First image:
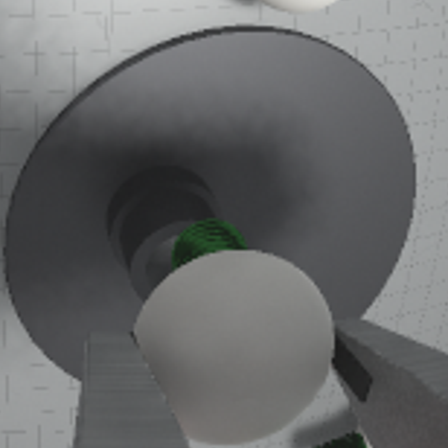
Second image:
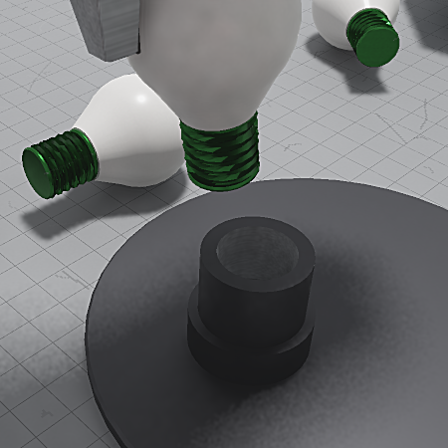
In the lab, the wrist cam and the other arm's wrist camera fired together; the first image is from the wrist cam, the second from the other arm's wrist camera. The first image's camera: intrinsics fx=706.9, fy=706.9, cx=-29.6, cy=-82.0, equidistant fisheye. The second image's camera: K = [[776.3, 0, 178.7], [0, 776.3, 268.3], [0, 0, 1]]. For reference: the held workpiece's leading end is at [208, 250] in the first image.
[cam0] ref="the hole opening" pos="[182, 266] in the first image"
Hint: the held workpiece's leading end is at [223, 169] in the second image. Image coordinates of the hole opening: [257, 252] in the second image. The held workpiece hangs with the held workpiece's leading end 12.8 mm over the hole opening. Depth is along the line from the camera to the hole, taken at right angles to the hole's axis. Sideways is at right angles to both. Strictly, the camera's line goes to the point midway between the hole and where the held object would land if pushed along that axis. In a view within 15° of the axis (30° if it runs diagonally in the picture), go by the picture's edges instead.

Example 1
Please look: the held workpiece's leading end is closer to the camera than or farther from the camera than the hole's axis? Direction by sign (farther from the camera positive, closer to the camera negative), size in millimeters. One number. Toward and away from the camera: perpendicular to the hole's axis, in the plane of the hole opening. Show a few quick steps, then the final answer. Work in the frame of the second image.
The second image: leading end at [223, 169], hole at [257, 252]
The first image: leading end at [208, 250], hole at [182, 266]
Let g be the gap along the axis, d the offset away from the second image's camera, and s the offset to the right in the second image
s ≈ -7.7 mm
In the second image it looks 14.6 mm out along the axis: 0.76 g + 0.65 d + 0.02 s = 14.6
In the first image it looks 5.3 mm across the axis (right is positive): 0.96 d + 0.29 s = 5.3
Solving: g = 12.7 mm, d = 7.8 mm
So: 7.8
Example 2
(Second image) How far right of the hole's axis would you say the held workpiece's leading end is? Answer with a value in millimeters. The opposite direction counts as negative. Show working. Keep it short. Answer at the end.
Leading end at [223, 169], hole at [257, 252]
Gap along the axis ≈ 12.8 mm
Pushed straight in, it lands at [220, 223]
Its miss has a component of 39.8 px left
Scale that way ≈ 5.18 px/mm
Offset = 39.8 / 5.18 = 7.7 mm
So: -7.7
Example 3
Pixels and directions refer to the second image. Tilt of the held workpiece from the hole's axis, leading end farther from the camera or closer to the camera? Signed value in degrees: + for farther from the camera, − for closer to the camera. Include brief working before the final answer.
If it were straight, the held workpiece would be seen about 55° from end-on
It's seen about 51° from end-on
Its tail end leans 55 - 51 = 4° closer to the camera, so its leading end points farther from the camera
So: 4
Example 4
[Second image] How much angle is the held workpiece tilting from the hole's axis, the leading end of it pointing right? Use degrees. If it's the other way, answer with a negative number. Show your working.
Leading end at [223, 169]
30 mm back along its center line: [209, 22]
If it were straight, that would be at [232, 15]
The difference has a component of 22.6 px left
At about 6.25 px/mm, that's 22.6 / 6.25 = 3.6 mm
Its tail end leans asin(3.6 / 30) = 7° that way, so its leading end points right
So: 7
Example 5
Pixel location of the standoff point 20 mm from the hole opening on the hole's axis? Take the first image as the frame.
[206, 321]
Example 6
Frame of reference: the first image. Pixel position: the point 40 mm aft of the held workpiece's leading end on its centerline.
[240, 383]
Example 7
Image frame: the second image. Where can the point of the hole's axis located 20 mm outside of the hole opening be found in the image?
[266, 164]
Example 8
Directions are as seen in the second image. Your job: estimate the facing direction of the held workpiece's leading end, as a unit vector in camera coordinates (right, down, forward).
[0.12, 0.69, 0.71]
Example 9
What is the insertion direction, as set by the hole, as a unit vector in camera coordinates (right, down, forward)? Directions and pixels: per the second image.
[-0.01, 0.74, 0.67]
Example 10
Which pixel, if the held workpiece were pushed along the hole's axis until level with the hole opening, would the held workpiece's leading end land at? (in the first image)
[192, 219]
